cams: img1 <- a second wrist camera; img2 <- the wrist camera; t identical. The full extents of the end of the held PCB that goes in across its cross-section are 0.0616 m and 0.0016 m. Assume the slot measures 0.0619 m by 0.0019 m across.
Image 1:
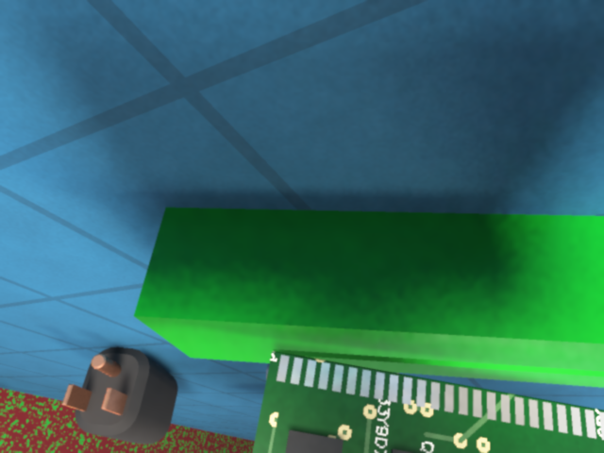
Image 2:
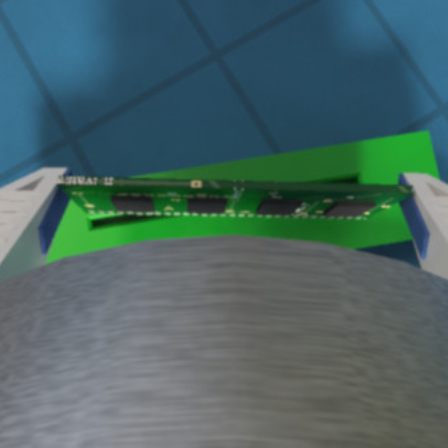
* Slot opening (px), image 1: [473, 365]
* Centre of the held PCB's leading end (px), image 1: [480, 388]
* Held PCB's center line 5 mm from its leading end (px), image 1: [480, 425]
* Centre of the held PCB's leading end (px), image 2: [228, 212]
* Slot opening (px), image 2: [226, 201]
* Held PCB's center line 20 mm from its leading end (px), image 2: [234, 197]
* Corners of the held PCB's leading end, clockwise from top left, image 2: [91, 206], [360, 212], [360, 219], [90, 213]
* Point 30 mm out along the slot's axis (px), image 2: [225, 183]
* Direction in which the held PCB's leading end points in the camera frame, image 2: [-0.09, 0.28, 0.95]
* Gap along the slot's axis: 4.0 mm
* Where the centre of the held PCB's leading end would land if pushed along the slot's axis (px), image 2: [228, 214]
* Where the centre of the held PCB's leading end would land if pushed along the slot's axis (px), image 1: [478, 360]
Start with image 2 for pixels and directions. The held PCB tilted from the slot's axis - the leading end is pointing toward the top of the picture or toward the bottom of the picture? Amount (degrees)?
3° down
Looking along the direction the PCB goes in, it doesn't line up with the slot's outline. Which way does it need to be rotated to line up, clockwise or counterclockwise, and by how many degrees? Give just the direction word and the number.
counterclockwise 10
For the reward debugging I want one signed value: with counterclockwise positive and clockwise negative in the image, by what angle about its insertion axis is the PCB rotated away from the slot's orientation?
-10°
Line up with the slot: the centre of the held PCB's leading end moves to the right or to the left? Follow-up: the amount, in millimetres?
0.4 mm left
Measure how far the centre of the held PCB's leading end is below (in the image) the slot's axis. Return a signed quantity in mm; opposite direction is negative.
2.9
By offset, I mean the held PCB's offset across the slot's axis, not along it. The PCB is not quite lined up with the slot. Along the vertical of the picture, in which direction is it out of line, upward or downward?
Downward
